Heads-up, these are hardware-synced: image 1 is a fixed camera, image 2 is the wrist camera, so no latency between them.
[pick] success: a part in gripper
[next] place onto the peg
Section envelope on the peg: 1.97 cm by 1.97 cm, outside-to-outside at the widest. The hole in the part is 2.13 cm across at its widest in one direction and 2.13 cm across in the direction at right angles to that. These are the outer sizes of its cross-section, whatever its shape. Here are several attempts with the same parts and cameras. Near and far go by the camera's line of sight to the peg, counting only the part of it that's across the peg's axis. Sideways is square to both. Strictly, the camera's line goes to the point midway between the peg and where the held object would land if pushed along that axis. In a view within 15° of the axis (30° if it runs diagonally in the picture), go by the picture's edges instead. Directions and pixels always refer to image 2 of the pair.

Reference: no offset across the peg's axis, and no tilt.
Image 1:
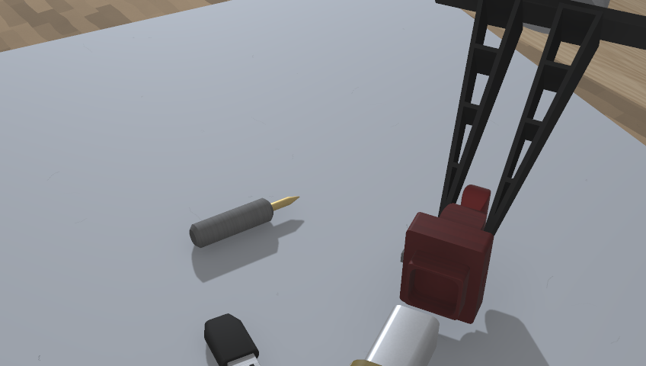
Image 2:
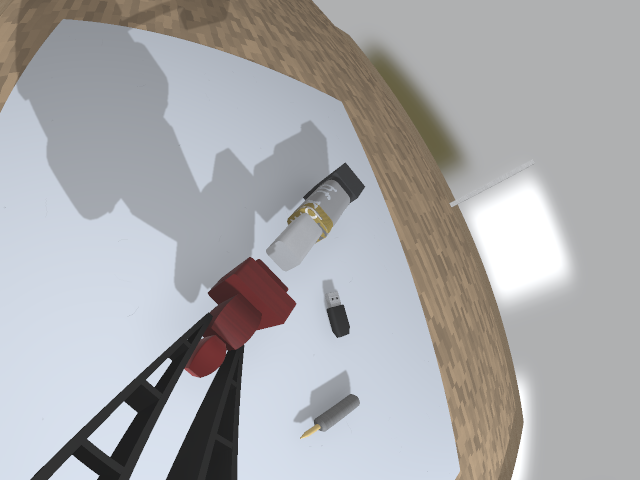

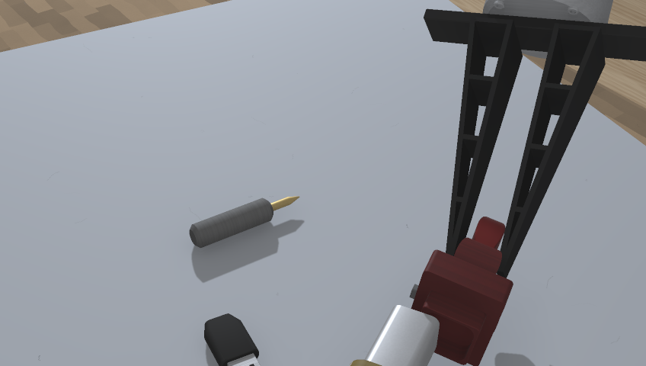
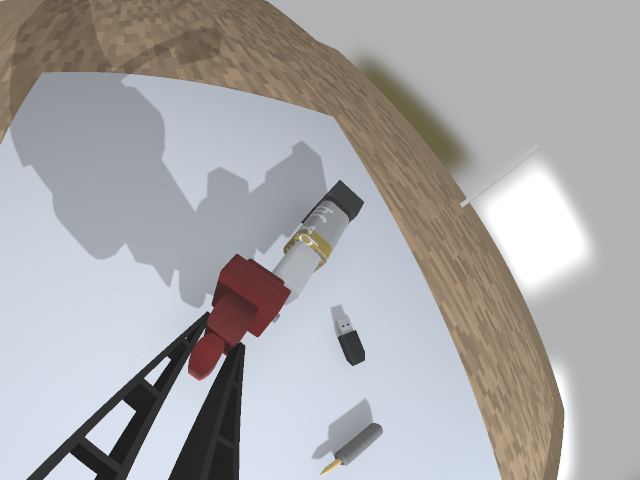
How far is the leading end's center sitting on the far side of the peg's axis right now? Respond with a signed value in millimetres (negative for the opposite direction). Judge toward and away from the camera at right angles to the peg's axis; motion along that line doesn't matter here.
0

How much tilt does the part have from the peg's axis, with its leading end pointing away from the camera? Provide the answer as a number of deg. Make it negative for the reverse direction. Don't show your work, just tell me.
1.4

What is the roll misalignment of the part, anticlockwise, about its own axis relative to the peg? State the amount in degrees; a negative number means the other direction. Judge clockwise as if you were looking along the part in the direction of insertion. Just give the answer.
8.6
